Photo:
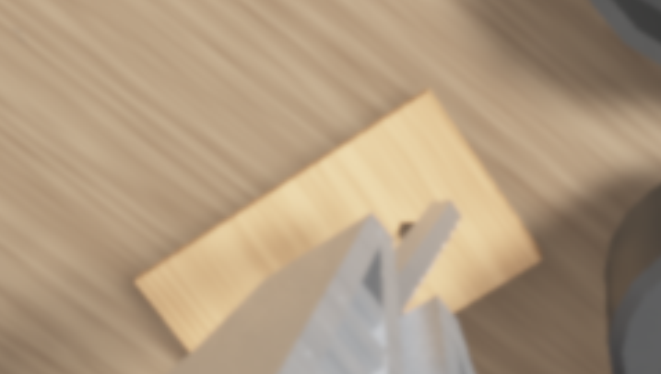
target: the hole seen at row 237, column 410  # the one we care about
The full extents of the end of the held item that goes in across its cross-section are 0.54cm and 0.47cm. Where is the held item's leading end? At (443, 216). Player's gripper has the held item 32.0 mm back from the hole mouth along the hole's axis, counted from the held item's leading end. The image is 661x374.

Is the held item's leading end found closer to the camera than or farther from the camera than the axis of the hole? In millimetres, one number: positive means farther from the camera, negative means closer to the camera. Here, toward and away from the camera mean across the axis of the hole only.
-16.6
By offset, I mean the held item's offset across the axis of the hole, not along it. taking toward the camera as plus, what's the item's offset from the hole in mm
+16.6 mm
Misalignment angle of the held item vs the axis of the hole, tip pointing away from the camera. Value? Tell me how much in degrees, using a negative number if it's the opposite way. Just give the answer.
6
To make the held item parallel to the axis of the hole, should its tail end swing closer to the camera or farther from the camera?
farther
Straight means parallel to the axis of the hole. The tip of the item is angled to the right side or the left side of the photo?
It is angled to the right side.
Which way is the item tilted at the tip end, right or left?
Right
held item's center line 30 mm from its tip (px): (407, 268)
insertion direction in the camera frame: [0.05, -0.38, 0.92]
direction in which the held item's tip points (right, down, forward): [0.11, -0.25, 0.96]
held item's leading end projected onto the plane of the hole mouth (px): (460, 149)
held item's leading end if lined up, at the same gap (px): (387, 314)
